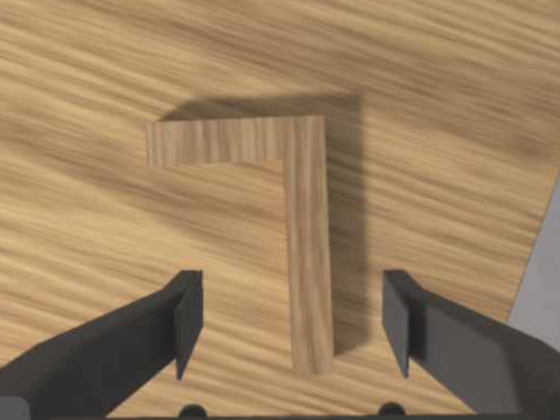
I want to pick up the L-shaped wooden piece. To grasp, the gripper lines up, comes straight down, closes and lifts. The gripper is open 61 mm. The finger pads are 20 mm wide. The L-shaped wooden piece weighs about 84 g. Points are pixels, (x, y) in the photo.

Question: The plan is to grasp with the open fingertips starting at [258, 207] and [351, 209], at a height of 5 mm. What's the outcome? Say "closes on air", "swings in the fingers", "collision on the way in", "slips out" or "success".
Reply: success
